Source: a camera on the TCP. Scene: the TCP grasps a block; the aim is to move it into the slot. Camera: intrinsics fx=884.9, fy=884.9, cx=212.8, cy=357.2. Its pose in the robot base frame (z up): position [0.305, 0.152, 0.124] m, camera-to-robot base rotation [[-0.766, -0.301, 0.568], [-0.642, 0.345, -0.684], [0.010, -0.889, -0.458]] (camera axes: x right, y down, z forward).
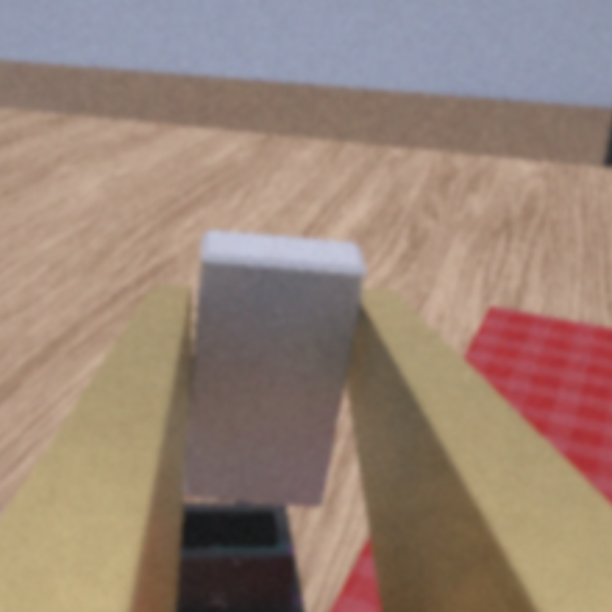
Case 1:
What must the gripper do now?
Swing the block's tail end 4° left and 4° to the far side, pivoting on its lower end. Twist it 3° counterclockwise, as seen from its tail end. Move the block 6 mm left and 2 mm to the far side. Then push it straight in.
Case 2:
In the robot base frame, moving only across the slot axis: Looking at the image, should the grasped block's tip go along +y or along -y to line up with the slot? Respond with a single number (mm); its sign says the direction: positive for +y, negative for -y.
2
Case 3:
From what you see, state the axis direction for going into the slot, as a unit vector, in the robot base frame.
[0.00, 0.00, -1.00]
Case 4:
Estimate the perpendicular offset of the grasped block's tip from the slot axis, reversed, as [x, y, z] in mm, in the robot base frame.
[6.5, 2.3, 0.0]
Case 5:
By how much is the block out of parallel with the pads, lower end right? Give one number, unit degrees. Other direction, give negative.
-4
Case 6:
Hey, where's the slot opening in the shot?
(209, 528)
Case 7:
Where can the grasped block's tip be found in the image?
(251, 487)
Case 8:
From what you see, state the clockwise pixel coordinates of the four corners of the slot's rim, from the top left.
(141, 511), (274, 509), (280, 547), (139, 549)
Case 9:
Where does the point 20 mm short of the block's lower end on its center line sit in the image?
(266, 377)
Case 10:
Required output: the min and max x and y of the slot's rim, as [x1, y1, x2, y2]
[139, 509, 280, 549]
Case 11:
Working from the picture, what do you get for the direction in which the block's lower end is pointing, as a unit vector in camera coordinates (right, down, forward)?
[-0.08, 0.85, 0.51]
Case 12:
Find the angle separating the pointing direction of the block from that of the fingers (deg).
86°
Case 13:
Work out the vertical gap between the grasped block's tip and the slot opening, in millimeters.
10 mm
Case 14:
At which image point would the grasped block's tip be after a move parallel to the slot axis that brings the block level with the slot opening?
(249, 538)
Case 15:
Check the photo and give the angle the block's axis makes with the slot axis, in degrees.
6°
